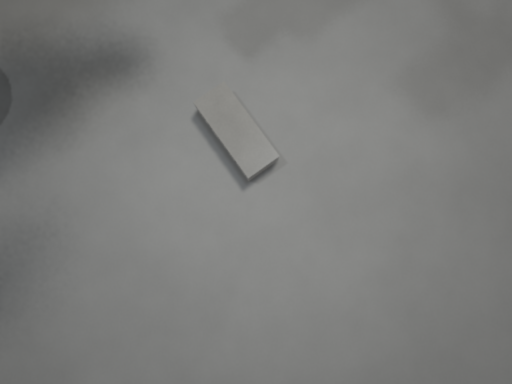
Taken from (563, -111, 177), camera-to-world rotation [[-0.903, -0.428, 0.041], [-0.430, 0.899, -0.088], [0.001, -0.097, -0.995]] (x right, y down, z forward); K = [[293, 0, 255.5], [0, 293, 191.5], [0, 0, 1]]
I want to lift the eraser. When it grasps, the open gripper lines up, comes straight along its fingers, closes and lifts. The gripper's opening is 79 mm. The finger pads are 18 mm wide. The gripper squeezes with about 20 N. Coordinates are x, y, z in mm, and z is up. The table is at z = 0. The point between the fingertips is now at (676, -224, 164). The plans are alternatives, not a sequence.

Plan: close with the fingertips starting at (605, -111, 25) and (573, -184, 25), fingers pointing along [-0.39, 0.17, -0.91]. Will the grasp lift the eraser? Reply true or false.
false

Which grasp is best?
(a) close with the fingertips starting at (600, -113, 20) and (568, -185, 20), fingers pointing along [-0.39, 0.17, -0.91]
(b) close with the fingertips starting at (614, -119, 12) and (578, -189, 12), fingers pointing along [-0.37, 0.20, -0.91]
(b)

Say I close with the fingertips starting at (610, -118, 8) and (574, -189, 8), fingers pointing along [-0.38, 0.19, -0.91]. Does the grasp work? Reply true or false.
true

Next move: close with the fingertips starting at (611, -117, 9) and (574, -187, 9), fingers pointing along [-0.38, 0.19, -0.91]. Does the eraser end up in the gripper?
Yes

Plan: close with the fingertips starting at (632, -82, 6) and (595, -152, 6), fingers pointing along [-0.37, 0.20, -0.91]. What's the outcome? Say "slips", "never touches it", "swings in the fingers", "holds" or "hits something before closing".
hits something before closing

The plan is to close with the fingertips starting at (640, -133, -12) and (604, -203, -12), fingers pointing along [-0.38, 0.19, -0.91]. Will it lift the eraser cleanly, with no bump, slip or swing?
No

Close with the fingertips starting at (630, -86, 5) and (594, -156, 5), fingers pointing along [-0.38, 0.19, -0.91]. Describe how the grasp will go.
A finger hits the eraser on the way in.
